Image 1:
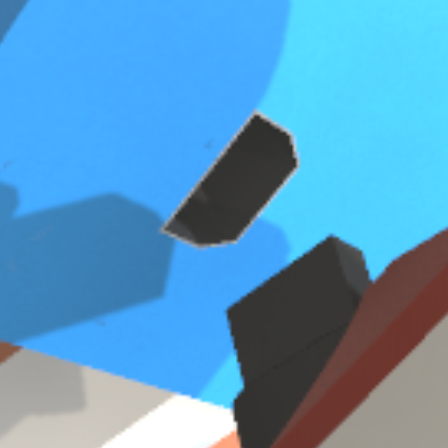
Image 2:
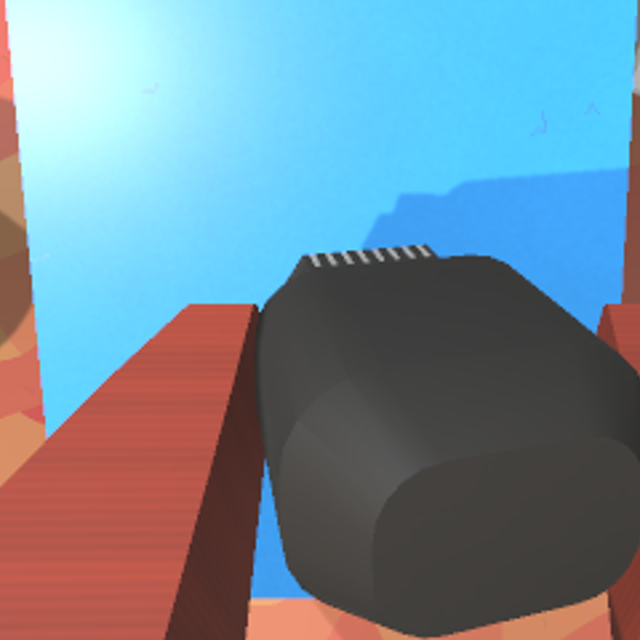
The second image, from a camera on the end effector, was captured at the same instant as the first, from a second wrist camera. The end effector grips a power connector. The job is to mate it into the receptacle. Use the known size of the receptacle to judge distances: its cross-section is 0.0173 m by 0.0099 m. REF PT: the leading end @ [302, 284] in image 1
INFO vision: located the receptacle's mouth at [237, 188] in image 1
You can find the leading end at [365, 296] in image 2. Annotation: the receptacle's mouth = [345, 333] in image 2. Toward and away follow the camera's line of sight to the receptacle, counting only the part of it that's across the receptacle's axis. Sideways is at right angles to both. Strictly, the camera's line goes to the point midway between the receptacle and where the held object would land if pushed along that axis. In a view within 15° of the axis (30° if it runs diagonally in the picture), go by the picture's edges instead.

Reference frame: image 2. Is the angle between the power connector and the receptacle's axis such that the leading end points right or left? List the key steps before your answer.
Leading end at [365, 296]
30 mm back along its center line: [469, 461]
If it were straight, that would be at [324, 478]
The difference has a component of 137.5 px right
At about 16.46 px/mm, that's 137.5 / 16.46 = 8.4 mm
Its rear end leans asin(8.4 / 30) = 16° that way, so its leading end points left
So: Left
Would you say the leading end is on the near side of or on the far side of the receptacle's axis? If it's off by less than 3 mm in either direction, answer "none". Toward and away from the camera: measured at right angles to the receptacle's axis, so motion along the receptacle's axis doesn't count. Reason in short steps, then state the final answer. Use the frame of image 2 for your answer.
Image 2: leading end at [365, 296], receptacle at [345, 333]
Image 1: leading end at [302, 284], receptacle at [237, 188]
Let g be the gap along the axis, d the offset away from image 2's camera, and s the offset to the right in image 2
s ≈ 1.1 mm
In image 2 it looks -3.8 mm out along the axis: 0.41 g + 0.91 d - 0.01 s = -3.8
In image 1 it looks 13.3 mm out along the axis: 0.69 g - 0.72 d + 0.09 s = 13.3
Solving: g = 10.1 mm, d = -8.7 mm
So: Near side
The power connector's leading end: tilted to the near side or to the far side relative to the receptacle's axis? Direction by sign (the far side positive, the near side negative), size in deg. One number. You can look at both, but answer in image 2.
5
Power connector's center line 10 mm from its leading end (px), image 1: [322, 355]
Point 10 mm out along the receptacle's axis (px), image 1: [273, 240]
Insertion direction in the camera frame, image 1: [-0.43, -0.71, 0.56]
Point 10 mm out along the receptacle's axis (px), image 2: [334, 374]
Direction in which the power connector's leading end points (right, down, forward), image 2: [-0.31, -0.18, 0.93]
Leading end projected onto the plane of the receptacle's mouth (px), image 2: [373, 262]
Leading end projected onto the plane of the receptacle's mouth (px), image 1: [267, 232]
